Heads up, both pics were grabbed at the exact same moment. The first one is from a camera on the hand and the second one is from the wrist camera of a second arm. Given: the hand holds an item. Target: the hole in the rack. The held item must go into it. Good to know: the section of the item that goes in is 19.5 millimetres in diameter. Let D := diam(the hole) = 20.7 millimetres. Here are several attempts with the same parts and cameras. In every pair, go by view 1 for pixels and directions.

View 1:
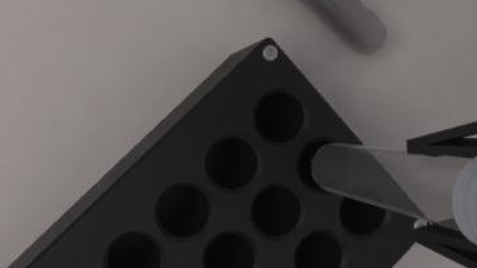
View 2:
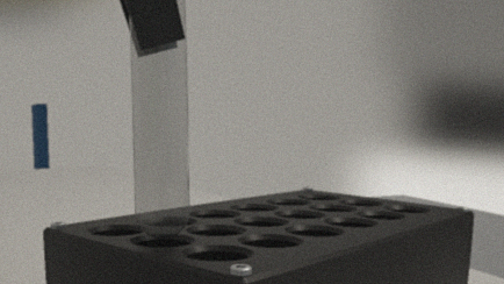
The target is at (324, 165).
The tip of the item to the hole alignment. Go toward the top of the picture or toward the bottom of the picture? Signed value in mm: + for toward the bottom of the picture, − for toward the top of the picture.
0
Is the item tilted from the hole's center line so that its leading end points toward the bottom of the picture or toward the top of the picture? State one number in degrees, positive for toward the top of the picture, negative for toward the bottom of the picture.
0
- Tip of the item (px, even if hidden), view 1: (325, 165)
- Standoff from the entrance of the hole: 1 mm

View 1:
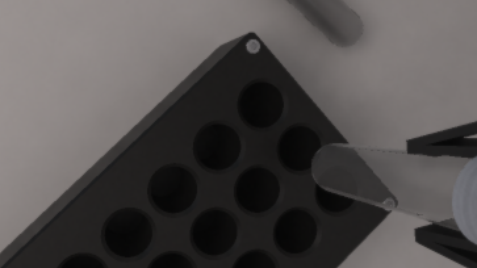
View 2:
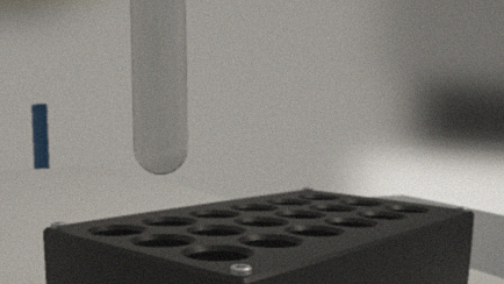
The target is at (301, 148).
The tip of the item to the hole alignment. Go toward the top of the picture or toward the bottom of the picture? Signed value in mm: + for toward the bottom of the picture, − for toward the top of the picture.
-5
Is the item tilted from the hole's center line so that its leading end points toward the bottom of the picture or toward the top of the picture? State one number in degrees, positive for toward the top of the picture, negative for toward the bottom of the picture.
-2
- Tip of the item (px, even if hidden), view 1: (325, 165)
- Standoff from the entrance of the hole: 23 mm

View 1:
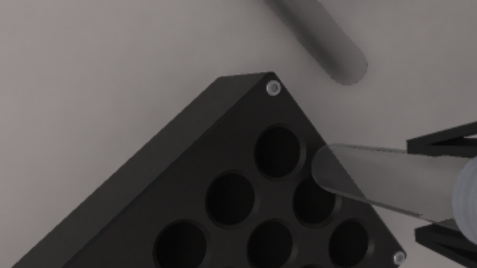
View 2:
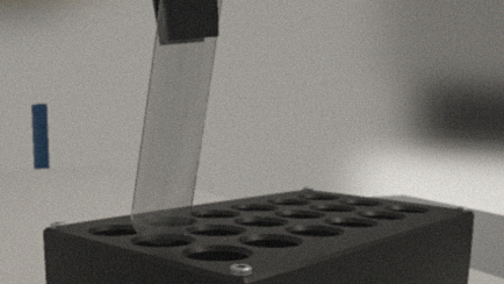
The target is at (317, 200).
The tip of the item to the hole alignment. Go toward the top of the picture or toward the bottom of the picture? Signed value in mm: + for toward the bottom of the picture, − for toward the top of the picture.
15
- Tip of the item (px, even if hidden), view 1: (325, 165)
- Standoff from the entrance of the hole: 2 mm

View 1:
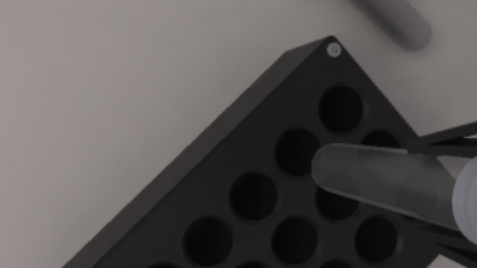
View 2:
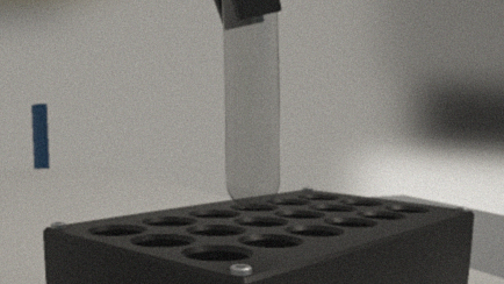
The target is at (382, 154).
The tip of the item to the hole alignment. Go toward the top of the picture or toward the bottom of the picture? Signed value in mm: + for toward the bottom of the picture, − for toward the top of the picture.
-8
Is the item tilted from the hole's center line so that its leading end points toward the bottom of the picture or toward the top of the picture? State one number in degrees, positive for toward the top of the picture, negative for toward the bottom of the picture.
0
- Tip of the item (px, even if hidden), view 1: (325, 165)
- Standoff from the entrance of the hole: 11 mm

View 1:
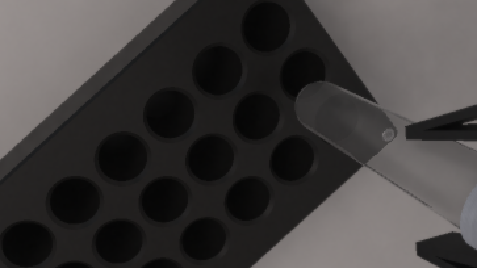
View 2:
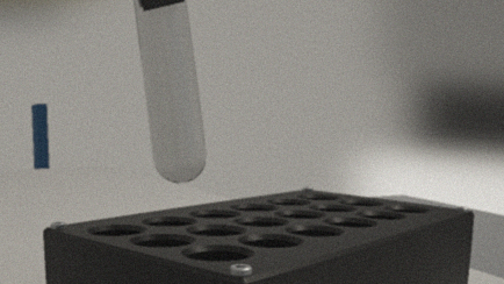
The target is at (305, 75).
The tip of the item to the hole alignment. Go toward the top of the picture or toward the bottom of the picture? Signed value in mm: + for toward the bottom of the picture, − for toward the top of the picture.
-9
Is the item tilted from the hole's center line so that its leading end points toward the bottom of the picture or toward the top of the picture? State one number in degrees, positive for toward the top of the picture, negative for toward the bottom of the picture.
4
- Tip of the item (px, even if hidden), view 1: (308, 99)
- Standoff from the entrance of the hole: 20 mm
